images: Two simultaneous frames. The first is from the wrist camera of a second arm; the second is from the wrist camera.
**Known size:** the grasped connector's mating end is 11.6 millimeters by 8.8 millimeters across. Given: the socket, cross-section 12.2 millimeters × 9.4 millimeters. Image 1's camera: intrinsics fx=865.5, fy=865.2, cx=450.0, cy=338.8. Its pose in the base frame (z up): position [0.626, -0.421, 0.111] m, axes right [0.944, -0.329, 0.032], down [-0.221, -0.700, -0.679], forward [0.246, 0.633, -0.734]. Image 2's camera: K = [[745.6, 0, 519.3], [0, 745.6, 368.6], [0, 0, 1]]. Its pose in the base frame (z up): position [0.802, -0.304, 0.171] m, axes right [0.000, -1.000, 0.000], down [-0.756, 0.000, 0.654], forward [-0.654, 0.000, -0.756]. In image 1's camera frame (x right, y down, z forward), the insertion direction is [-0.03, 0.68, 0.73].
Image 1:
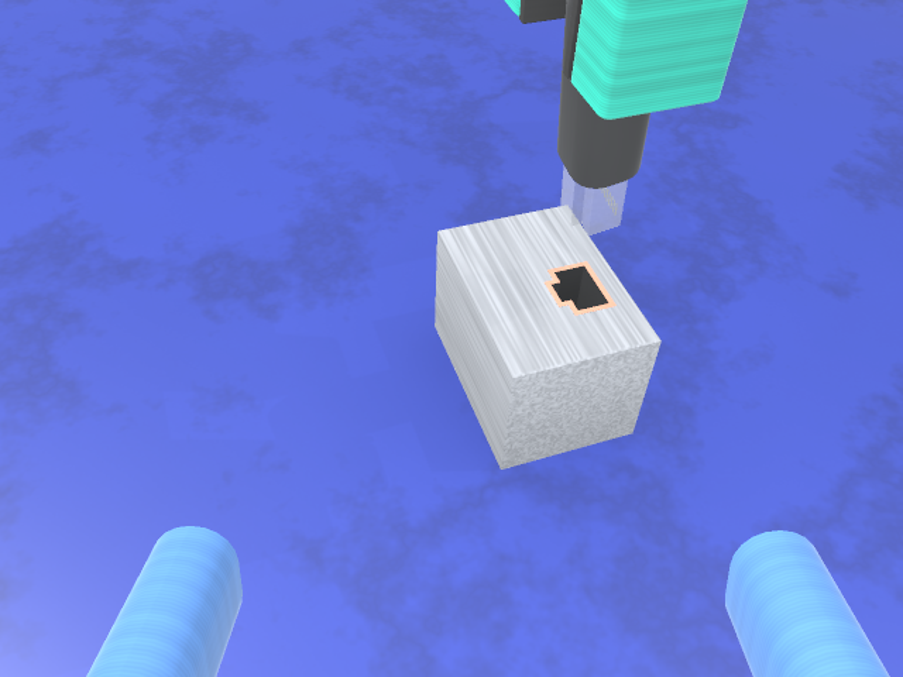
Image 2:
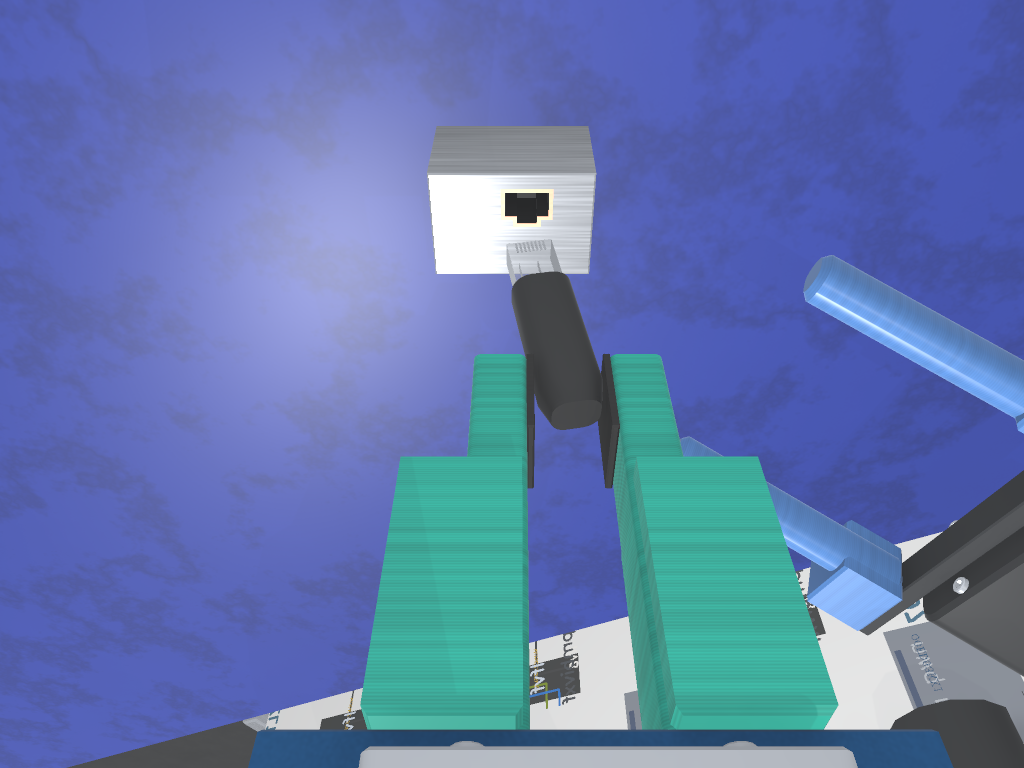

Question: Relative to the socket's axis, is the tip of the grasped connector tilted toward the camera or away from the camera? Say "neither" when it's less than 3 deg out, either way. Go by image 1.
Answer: Away
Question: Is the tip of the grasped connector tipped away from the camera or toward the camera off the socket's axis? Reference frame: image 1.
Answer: Away
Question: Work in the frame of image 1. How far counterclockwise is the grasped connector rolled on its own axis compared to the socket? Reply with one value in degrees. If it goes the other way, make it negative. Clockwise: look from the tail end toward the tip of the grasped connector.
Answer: 0
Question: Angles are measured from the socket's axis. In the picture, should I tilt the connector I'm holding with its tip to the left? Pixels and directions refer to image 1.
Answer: Yes
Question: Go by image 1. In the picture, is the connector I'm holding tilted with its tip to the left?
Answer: No
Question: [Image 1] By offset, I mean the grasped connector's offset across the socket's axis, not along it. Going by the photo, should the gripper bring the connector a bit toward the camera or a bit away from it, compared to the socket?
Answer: A bit away from the camera, 0.9 mm.
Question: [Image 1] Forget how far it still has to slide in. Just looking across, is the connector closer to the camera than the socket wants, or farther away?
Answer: closer
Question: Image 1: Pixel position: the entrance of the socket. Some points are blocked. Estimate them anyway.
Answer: [581, 287]
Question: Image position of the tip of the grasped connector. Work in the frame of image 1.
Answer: [591, 209]
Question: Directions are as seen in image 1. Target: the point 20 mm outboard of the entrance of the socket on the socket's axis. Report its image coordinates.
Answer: [595, 214]
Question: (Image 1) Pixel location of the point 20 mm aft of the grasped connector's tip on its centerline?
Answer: [600, 137]
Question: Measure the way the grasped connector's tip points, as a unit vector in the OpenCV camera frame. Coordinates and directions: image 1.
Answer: [0.06, 0.49, 0.87]
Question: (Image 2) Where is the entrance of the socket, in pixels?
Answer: [526, 204]
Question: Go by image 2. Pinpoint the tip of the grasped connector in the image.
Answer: [528, 250]
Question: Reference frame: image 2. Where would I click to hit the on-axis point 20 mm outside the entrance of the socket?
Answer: [527, 242]
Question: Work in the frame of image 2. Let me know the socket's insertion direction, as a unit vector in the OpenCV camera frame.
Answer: [0.00, -0.65, 0.76]
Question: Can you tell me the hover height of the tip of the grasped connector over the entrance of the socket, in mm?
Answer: 21.8 mm
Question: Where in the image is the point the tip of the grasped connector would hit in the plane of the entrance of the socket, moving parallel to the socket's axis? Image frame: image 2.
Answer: [527, 208]
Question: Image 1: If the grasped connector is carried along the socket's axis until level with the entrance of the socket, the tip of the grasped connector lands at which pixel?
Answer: [576, 289]
